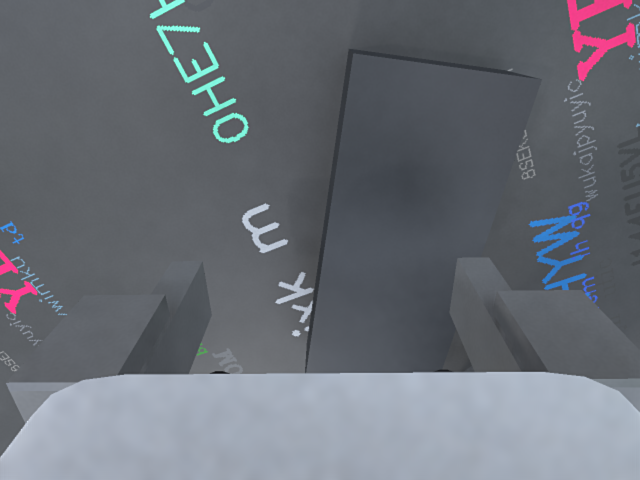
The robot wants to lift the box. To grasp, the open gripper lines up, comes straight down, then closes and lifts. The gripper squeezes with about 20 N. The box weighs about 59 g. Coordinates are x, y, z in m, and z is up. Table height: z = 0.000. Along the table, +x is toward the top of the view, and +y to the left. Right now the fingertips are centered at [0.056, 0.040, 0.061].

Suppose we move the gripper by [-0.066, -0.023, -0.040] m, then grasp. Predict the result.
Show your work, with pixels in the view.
Open fingertips: [297, 360] and [460, 358]
Their height above the table: 0.021 m
Way in: clear.
The fingers overlap it by 0.008 m from their tips.
Width at the pads: 0.060 m
Once gripped, the pads press on it head-on.
Weight: about 59 g
Center of mass: [394, 244], 0.057 m horizontally from the middle of where it's gripped
The pads can hold that.
Answer: It's held firmly, and lifts cleanly.
